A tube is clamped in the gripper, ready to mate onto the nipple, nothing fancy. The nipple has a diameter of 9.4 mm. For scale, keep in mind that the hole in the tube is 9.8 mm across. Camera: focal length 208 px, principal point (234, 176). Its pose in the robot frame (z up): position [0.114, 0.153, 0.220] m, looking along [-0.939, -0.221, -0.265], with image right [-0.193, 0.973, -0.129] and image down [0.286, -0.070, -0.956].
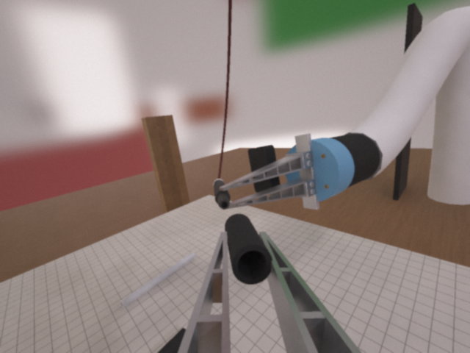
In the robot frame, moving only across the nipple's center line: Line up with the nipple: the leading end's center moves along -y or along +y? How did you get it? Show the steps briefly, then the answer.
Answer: Move right ≈ -3.4 mm, along [-0.30, 0.94, -0.15]
Move down in the image ≈ 1.5 mm, along [0.19, -0.09, -0.98]
y: -3.4 × 0.94 + 1.5 × -0.09 = -3.3 mm
Final answer: -y

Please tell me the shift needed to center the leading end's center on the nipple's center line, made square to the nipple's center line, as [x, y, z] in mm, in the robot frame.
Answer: [1.3, -3.4, -1.0]

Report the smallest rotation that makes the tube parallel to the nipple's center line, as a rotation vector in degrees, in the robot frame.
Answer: [0, 0, 0]

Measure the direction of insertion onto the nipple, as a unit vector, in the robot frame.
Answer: [-0.93, -0.32, -0.15]

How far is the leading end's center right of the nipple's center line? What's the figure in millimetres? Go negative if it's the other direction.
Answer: 3.4

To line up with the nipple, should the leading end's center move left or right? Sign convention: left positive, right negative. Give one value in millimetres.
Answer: 3.4

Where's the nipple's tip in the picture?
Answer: (224, 204)

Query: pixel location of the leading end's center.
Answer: (238, 226)

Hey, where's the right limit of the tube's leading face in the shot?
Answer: (251, 226)

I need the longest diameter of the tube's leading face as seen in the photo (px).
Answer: 27

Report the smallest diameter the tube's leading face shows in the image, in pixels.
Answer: 26

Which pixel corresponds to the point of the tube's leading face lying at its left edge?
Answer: (224, 227)

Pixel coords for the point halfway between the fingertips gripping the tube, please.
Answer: (243, 239)

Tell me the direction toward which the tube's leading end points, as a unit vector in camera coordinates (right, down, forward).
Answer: [-0.11, -0.10, 0.99]

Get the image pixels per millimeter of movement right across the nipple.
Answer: 1.3

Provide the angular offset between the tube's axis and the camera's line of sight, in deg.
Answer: 21

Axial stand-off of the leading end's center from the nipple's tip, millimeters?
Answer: Can't tell exactly when looking along the axis: probably 42 to 58 mm. A look from the side would settle it.

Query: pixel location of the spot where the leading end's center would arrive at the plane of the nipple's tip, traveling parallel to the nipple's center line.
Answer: (229, 202)

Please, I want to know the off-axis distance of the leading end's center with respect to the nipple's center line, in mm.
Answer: 3.7
